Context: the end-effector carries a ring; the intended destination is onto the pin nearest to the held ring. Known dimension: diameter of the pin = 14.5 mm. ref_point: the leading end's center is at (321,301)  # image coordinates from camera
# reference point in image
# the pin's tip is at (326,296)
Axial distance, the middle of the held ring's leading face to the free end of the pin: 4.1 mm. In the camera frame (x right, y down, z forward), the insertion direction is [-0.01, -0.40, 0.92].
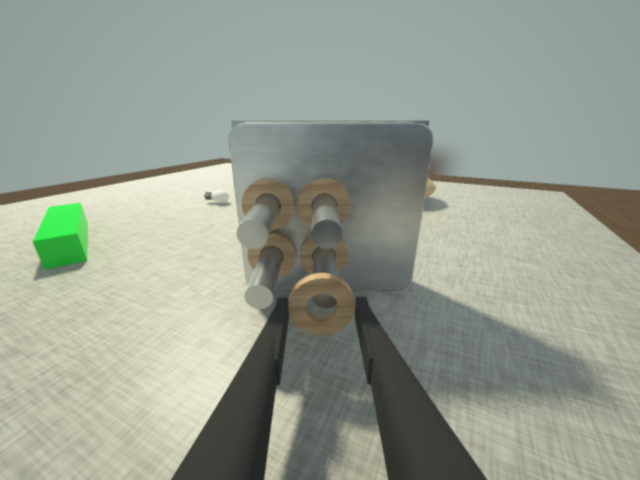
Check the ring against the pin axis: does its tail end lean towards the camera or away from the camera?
Towards
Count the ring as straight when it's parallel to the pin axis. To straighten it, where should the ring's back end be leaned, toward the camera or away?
It should be leaned away from the camera.
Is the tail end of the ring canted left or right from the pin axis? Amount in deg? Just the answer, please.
2 degrees right
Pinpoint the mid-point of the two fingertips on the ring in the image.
(321,307)
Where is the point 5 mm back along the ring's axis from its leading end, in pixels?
(321,307)
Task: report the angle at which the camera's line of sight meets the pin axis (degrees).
35
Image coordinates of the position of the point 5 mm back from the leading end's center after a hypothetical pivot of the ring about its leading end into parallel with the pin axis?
(321,308)
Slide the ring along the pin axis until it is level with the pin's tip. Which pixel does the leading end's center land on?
(321,297)
